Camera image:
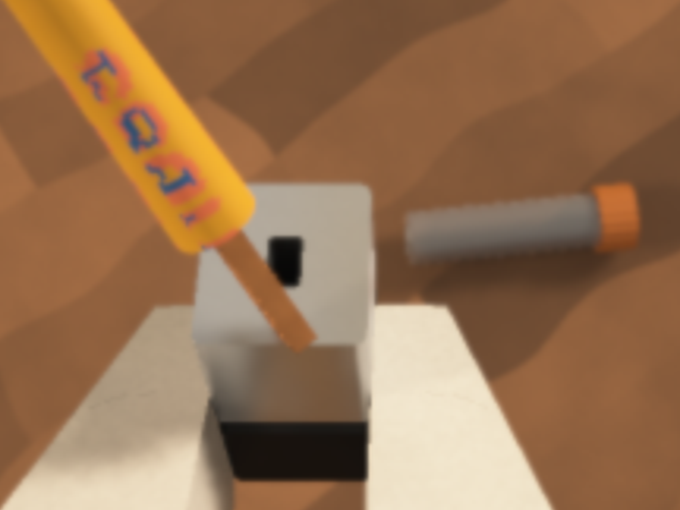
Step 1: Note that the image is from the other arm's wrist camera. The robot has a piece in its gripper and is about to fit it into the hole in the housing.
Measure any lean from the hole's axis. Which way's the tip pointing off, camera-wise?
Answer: Toward the camera.
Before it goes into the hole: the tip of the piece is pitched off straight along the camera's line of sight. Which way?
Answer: Toward the lens
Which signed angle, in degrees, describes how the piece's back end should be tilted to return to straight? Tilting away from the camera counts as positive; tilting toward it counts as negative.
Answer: -24.3°
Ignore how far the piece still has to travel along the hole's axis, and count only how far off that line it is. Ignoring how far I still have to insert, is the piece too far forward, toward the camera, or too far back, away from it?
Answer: It's too far forward.
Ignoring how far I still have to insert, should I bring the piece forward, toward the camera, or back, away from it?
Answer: I should bring it back.
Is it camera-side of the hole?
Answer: Yes.
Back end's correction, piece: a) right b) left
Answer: a
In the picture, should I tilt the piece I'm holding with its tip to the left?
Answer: Yes
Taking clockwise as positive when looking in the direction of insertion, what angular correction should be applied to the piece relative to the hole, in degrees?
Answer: 35.4°
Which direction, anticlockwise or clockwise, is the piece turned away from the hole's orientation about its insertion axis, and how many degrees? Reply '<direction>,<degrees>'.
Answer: anticlockwise,35.4
